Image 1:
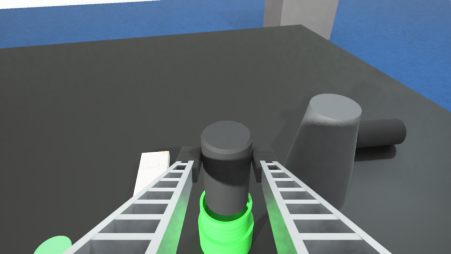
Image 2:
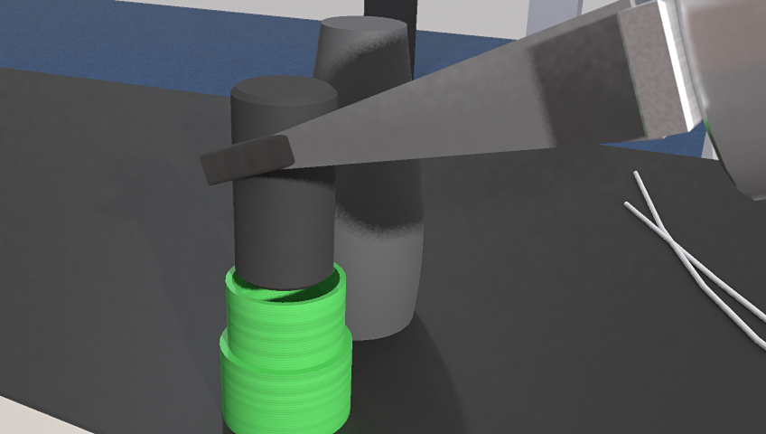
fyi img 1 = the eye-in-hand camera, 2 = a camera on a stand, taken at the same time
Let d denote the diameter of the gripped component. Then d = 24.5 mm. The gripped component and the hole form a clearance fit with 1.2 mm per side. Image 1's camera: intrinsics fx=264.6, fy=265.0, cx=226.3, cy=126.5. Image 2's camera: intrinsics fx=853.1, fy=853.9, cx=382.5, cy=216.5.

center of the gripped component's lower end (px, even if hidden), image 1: (226, 198)
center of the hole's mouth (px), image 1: (225, 201)
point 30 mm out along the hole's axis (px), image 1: (225, 163)
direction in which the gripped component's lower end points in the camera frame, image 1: [0.00, 0.80, 0.60]
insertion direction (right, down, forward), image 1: [0.00, 0.80, 0.60]
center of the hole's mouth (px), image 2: (286, 277)
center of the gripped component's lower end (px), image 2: (284, 271)
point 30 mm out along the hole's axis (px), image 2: (285, 163)
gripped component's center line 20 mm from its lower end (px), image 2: (284, 196)
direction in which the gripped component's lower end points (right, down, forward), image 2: [-0.04, 0.92, 0.38]
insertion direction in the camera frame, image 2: [-0.04, 0.92, 0.38]
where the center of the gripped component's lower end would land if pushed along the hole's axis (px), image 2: (284, 275)
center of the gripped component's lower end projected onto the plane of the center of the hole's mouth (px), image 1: (226, 199)

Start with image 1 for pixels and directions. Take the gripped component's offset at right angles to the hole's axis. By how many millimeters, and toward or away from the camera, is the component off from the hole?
1 mm away from the camera.

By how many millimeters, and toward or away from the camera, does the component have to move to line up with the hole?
1 mm toward the camera.

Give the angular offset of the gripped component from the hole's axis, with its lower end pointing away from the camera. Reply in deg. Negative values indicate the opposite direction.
0
